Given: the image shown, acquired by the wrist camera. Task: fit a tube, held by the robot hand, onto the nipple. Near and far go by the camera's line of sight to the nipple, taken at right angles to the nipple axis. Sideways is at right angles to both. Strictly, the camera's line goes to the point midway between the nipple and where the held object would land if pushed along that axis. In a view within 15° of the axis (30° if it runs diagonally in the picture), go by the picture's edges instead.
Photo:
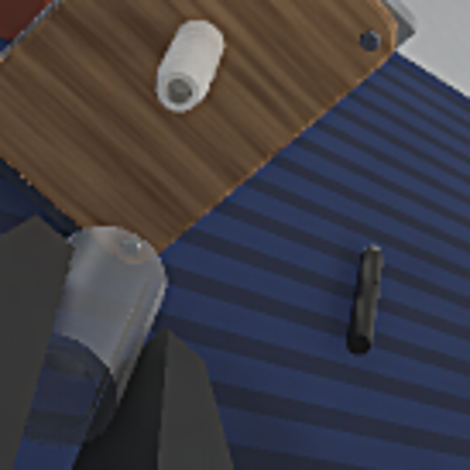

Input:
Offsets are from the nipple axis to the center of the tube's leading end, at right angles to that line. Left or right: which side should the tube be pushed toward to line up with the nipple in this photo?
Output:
left

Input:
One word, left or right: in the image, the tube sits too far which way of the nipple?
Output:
right

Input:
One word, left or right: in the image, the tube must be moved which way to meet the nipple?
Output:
left

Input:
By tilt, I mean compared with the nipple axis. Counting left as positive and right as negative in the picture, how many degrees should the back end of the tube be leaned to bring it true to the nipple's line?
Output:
-2°

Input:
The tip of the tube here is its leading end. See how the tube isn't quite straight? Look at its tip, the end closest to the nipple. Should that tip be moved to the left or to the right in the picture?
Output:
Left

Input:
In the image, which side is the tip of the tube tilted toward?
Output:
Right

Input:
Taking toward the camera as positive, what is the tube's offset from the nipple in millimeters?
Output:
3 mm

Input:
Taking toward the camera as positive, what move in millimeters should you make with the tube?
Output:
-3 mm

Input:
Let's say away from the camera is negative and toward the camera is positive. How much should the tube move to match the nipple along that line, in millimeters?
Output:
-3 mm

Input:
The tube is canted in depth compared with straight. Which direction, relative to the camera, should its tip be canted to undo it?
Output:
Toward the camera

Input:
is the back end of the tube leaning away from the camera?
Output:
no

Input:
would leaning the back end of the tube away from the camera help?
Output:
yes
